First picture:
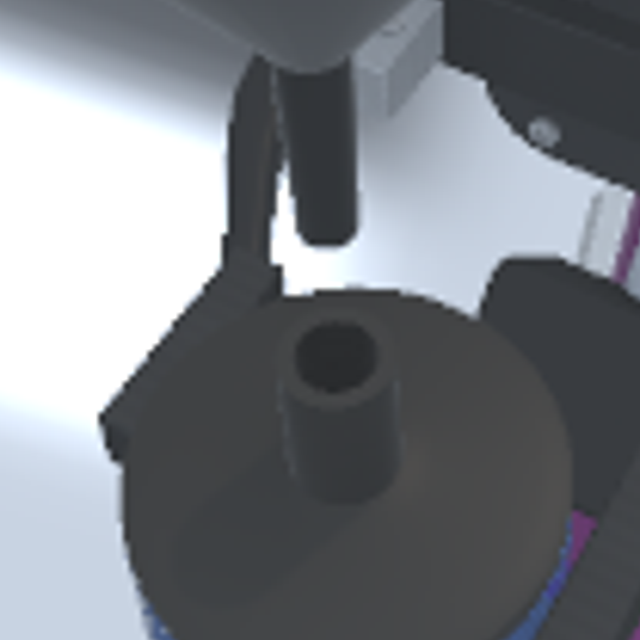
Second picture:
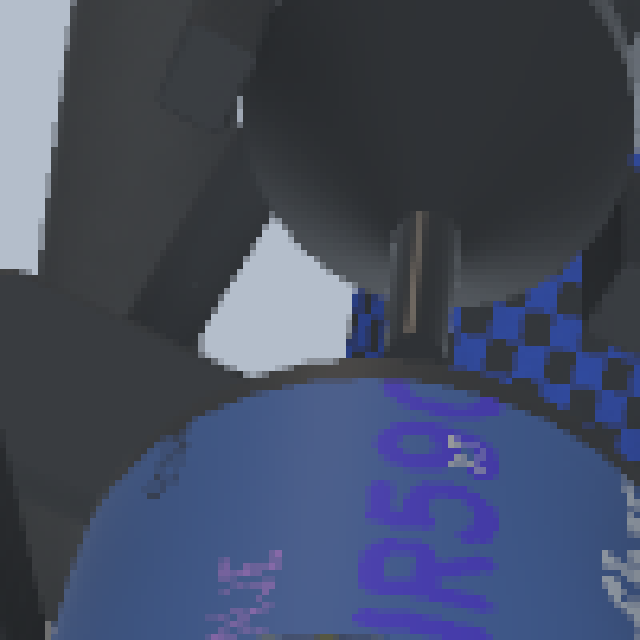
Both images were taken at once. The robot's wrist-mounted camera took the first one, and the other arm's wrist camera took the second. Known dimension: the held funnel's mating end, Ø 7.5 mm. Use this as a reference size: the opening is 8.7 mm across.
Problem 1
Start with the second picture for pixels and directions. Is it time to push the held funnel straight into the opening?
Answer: Yes. It's lined up and straight, so slide it straight in.
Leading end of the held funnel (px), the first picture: (327, 225)
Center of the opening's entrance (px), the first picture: (335, 356)
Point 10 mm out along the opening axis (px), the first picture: (330, 295)
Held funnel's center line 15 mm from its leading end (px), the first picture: (317, 116)
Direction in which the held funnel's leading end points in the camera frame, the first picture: [0.02, 0.76, 0.65]
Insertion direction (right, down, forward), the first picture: [0.02, 0.76, 0.65]
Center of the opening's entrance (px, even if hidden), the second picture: (404, 483)
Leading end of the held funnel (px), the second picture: (414, 360)
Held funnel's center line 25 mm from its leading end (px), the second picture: (427, 239)
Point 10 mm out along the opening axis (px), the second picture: (411, 422)
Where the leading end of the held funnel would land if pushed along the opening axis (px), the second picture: (401, 480)
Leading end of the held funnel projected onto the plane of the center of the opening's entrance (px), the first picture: (340, 355)
